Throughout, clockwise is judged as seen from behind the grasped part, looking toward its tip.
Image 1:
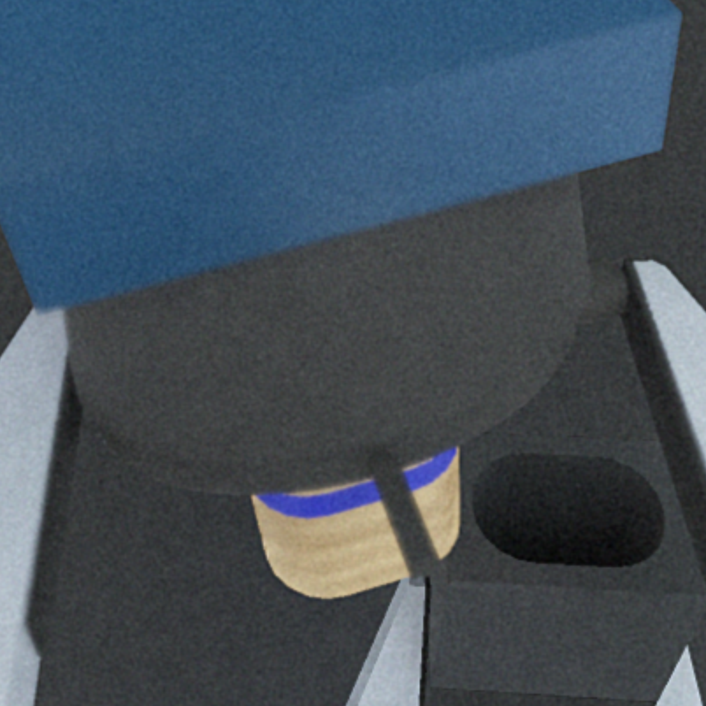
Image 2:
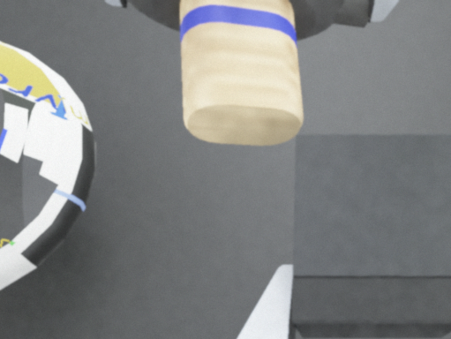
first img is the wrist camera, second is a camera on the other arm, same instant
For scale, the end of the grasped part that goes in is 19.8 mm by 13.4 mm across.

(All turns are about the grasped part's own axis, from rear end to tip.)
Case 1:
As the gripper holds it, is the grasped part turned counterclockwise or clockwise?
Counterclockwise

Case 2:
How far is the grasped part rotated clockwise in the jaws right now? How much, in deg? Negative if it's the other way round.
-13
